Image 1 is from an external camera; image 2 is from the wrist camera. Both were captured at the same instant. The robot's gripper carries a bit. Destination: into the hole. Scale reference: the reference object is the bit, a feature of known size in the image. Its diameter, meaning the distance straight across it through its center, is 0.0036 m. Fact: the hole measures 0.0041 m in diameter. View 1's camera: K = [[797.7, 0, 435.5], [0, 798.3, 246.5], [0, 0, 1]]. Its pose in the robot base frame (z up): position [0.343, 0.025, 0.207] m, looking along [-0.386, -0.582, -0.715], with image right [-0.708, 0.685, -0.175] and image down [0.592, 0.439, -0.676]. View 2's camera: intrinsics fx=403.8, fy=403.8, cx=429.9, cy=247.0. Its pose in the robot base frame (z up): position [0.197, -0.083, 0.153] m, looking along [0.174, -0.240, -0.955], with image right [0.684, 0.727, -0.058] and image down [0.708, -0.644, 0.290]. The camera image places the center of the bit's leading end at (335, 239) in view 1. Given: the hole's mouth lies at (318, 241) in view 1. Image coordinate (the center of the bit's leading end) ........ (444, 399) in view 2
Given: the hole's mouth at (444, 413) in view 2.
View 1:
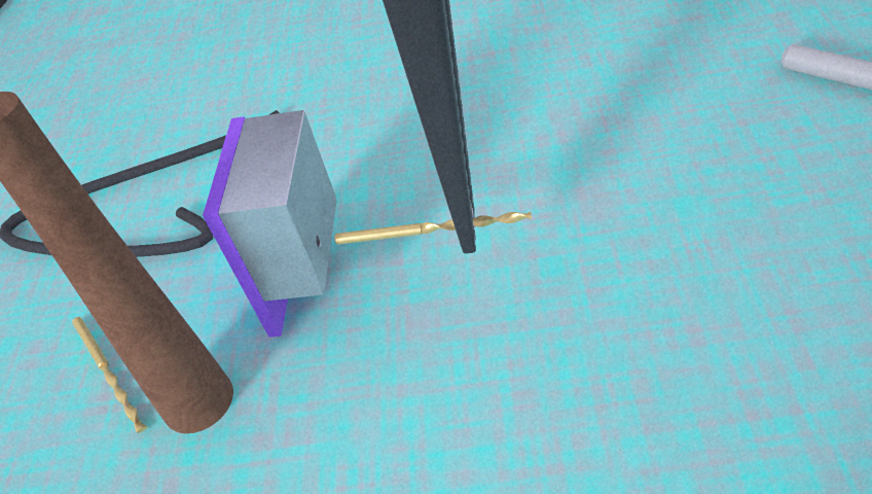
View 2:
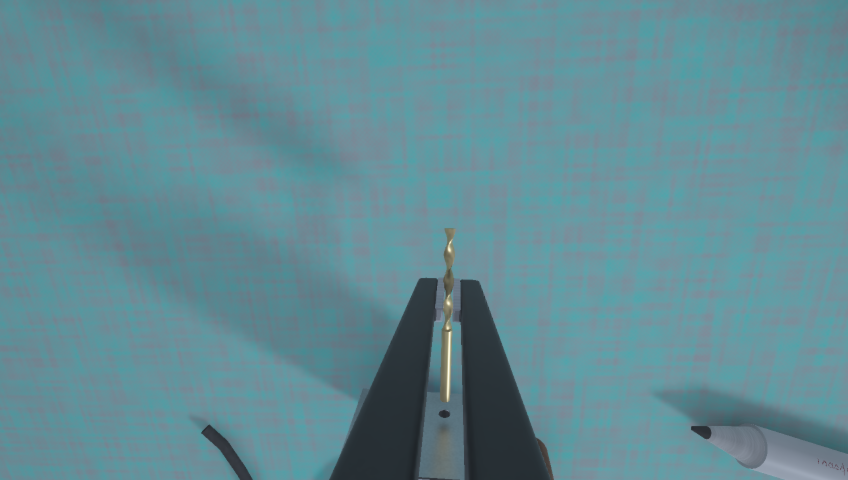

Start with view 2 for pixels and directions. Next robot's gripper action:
It's lined up and straight, so guide it straight in.
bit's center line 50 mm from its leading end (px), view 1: (489, 220)
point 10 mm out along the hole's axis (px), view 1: (348, 237)
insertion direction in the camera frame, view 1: [-0.98, 0.11, 0.13]
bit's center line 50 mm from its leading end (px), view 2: (448, 267)
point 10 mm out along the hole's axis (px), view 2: (445, 390)
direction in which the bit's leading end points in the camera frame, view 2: [-0.01, 0.96, 0.29]
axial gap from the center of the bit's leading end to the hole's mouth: 5.9 mm
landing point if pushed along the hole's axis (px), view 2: (444, 413)
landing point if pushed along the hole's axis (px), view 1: (318, 241)
